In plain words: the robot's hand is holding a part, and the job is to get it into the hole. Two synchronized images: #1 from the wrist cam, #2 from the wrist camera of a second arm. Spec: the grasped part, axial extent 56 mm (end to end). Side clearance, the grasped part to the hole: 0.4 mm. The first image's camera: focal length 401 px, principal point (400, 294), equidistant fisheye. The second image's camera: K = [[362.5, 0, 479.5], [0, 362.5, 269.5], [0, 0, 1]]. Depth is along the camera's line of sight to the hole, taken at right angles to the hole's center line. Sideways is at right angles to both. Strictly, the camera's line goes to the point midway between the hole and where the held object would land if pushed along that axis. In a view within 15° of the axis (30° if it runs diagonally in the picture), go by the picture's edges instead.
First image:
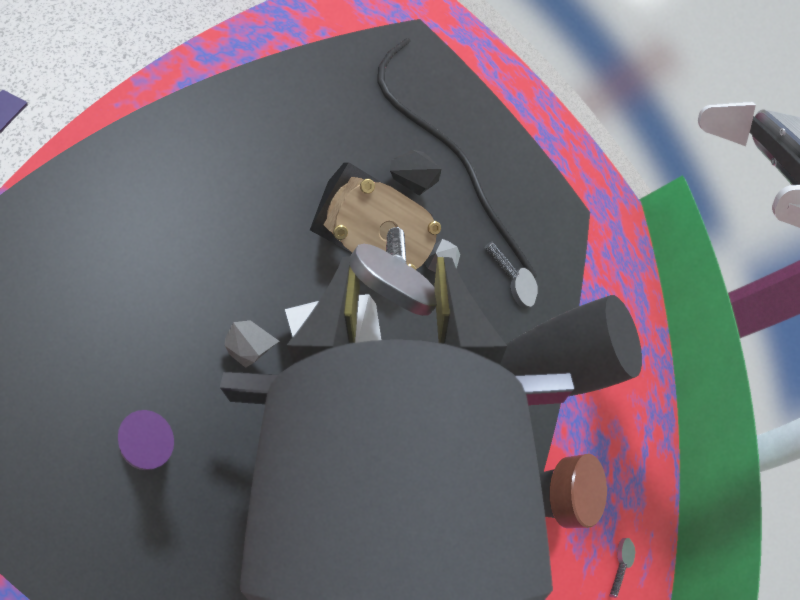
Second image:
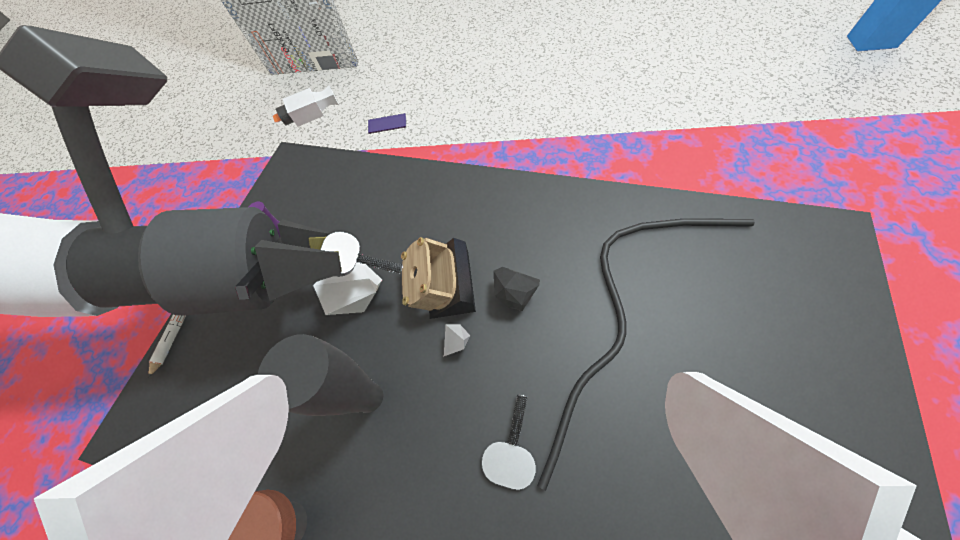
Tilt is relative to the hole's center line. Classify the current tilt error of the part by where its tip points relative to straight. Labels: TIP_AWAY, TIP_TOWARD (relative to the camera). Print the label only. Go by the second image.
TIP_TOWARD
